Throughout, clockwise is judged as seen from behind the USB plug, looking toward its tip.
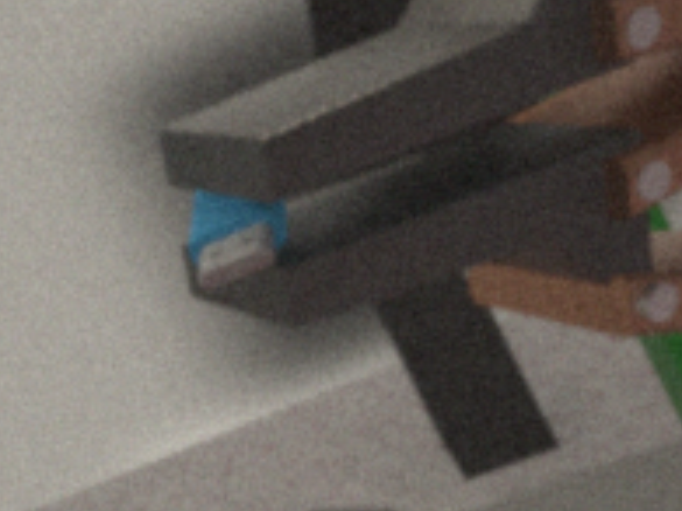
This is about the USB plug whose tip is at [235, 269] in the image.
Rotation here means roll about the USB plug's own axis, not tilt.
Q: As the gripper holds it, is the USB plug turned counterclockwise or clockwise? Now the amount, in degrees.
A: Clockwise, 17 deg
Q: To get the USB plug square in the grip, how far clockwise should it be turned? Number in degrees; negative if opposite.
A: -17
